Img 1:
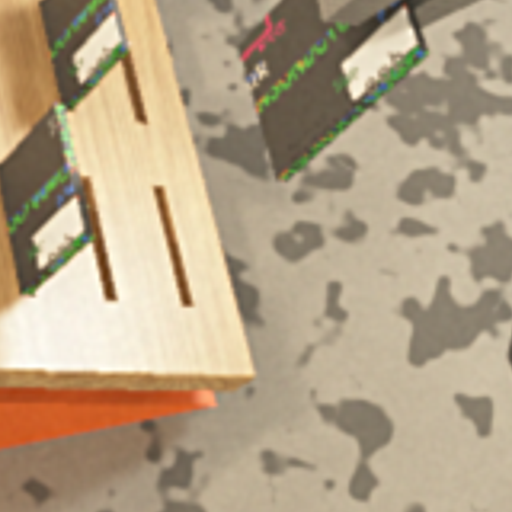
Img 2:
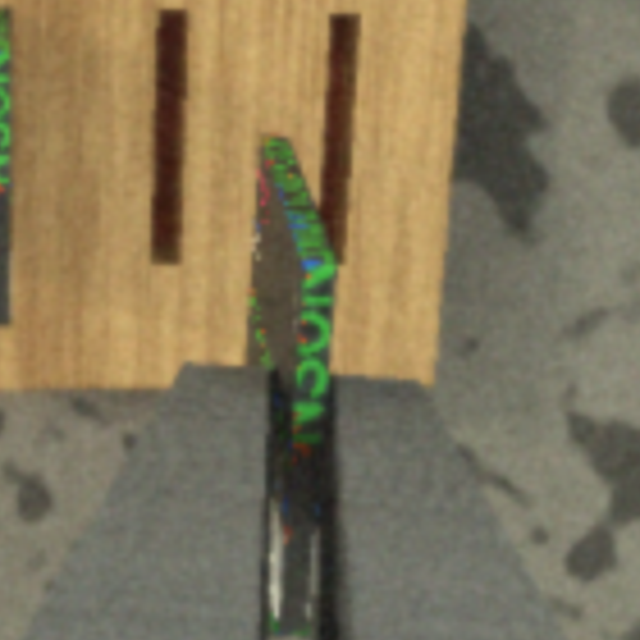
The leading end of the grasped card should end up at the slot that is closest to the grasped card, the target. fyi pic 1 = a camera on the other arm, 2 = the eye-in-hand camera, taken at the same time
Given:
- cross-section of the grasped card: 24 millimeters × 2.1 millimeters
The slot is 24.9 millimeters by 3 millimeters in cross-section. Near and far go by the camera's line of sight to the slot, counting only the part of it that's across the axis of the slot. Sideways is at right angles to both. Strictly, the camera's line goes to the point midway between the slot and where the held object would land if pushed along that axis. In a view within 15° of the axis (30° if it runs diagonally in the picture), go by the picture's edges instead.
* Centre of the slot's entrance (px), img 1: [97, 237]
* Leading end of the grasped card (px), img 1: [261, 113]
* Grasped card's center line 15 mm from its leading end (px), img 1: [320, 54]
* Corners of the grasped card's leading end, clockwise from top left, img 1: [237, 46], [248, 48], [286, 182], [275, 181]
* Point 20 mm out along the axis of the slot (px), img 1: [162, 179]
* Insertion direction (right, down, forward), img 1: [-0.54, 0.44, 0.72]
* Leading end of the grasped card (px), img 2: [263, 291]
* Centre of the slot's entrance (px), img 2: [169, 140]
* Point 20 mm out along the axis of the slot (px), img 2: [193, 197]
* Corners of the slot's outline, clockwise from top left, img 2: [157, 9], [189, 10], [180, 265], [149, 265]
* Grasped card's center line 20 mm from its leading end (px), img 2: [287, 385]
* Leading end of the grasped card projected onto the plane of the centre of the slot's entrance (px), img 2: [198, 151]
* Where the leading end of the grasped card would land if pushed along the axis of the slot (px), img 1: [112, 244]
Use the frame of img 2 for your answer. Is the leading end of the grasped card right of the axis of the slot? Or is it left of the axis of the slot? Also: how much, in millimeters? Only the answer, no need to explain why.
Right, 2 mm
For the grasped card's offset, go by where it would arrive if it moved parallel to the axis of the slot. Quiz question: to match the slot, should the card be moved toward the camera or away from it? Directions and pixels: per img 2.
Toward it
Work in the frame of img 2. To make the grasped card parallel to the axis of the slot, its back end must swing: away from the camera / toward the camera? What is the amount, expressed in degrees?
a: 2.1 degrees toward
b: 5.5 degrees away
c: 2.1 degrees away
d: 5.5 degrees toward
c
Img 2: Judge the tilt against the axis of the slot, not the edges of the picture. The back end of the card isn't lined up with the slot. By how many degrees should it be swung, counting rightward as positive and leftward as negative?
+3.5°
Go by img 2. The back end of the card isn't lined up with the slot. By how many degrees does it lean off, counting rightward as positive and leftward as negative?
-3.5°
